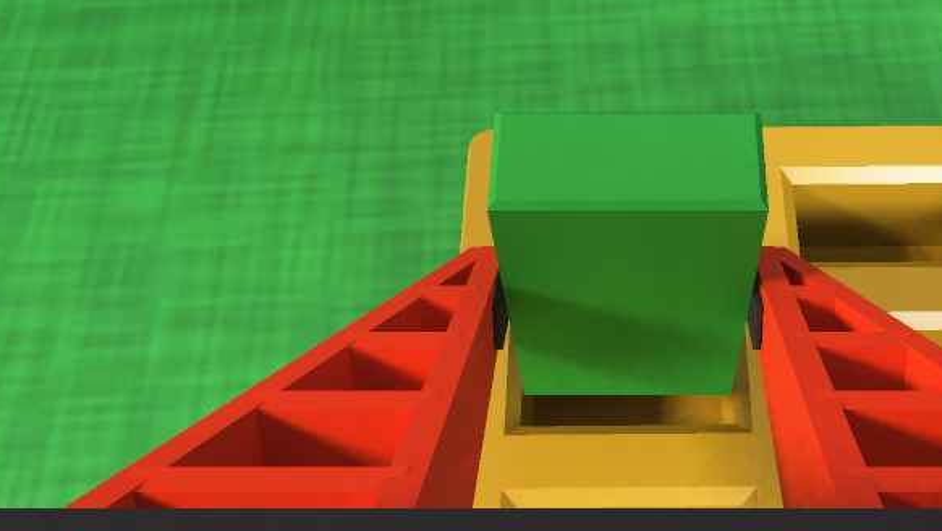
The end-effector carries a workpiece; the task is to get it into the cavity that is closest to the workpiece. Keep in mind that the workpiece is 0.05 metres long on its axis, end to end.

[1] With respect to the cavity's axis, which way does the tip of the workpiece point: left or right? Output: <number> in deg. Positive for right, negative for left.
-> 0
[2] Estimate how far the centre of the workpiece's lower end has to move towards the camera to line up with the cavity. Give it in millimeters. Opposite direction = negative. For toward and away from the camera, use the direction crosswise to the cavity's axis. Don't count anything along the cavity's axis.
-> 1.0
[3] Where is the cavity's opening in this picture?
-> x=627, y=372
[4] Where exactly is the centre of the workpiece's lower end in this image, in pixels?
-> x=628, y=356
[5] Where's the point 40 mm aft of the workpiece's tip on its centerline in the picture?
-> x=628, y=206
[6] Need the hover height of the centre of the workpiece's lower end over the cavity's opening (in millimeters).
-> 3.2 mm
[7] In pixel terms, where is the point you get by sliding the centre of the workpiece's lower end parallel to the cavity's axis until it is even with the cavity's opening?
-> x=628, y=365
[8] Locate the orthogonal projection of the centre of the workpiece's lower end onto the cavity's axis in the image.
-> x=627, y=363
